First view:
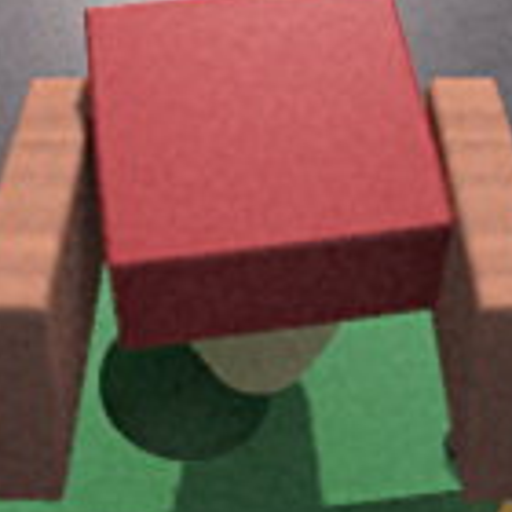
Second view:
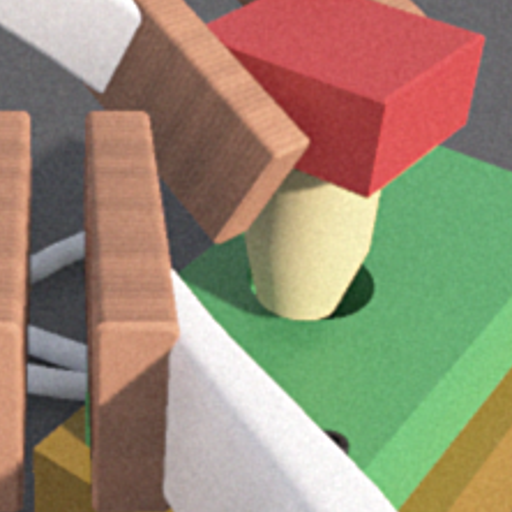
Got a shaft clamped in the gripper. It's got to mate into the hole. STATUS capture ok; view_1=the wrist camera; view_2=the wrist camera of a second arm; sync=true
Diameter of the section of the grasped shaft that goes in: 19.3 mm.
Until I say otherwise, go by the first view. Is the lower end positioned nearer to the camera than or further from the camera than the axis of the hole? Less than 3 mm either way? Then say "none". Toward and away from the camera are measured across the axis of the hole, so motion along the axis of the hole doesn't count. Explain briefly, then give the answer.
The first view: lower end at (259, 346), hole at (185, 382)
The second view: lower end at (295, 296), hole at (310, 279)
Let g be the gap along the axis, d the offset away from the first view's camera, and s the offset to the right in the first view
s ≈ 8.2 mm
In the first view it looks 4.8 mm out along the axis: 0.45 g + 0.89 d - 0.05 s = 4.8
In the second view it looks -2.9 mm out along the axis: 0.8 g - 0.38 d - 0.46 s = -2.9
Solving: g = 3.1 mm, d = 4.3 mm
Final answer: Further

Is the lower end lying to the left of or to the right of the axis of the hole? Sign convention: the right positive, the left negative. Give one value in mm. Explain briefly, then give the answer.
Lower end at (259, 346), hole at (185, 382)
Gap along the axis ≈ 3.1 mm
Pushed straight in, it lands at (257, 358)
Its miss has a component of 68.8 px to the right
Scale that way ≈ 8.38 px/mm
Offset = 68.8 / 8.38 = 8.2 mm
Final answer: 8.2

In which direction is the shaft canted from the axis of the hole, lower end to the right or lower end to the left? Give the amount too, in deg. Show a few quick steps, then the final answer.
Lower end at (259, 346)
30 mm back along its center line: (259, 204)
If it were straight, that would be at (282, 204)
The difference has a component of 22.8 px to the left
At about 9.94 px/mm, that's 22.8 / 9.94 = 2.3 mm
Its upper end leans asin(2.3 / 30) = 4° that way, so its lower end points to the right
Final answer: 4° right

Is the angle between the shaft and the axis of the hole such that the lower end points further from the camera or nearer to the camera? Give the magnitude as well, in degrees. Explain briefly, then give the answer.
Lower end at (259, 346)
30 mm back along its center line: (259, 204)
If it were straight, that would be at (282, 204)
The difference has a component of 2.0 px nearer to the camera
At about 8.17 px/mm, that's 2.0 / 8.17 = 0.2 mm
Its upper end leans asin(0.2 / 30) = 0° that way
Final answer: 0°

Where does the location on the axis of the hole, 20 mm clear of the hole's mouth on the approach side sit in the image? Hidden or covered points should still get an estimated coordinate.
(191, 297)

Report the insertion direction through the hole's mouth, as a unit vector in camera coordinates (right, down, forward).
[-0.08, 0.64, 0.76]

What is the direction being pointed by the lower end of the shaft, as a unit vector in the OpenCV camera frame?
[0.00, 0.64, 0.77]

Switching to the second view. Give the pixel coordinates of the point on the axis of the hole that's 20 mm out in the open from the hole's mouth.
(322, 177)

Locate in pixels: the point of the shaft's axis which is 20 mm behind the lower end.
(313, 187)

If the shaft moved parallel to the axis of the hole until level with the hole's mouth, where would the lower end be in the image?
(293, 311)

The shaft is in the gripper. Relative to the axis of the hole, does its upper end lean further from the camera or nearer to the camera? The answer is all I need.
Further

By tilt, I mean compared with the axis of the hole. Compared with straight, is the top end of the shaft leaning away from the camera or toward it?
Away
